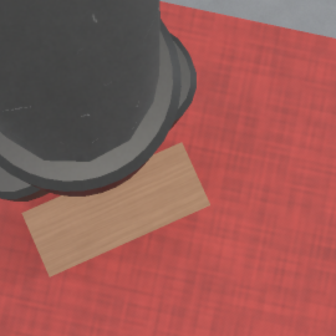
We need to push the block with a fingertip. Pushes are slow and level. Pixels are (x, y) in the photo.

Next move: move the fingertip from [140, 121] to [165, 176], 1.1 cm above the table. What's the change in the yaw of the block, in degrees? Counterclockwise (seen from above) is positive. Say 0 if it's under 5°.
-21
